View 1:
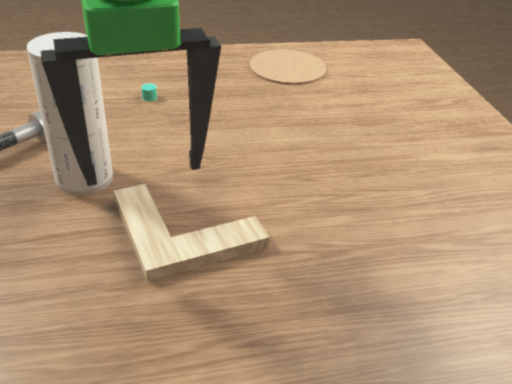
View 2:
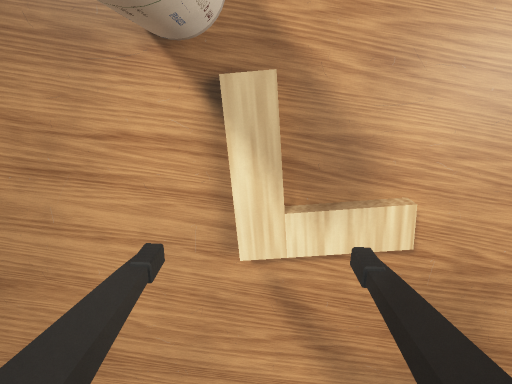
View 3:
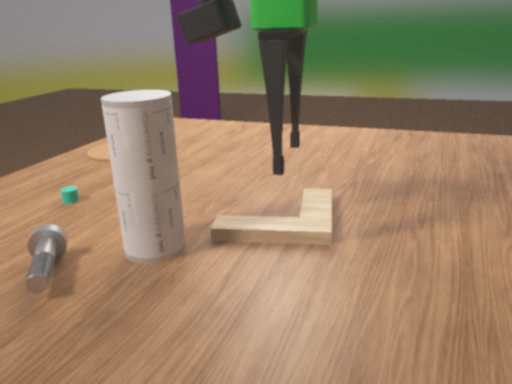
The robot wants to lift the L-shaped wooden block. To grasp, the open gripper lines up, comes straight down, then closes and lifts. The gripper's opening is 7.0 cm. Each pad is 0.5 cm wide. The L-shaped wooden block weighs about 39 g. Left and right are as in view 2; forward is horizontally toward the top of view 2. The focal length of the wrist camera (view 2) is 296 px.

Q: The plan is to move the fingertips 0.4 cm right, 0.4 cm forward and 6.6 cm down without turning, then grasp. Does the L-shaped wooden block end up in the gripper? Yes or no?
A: Yes
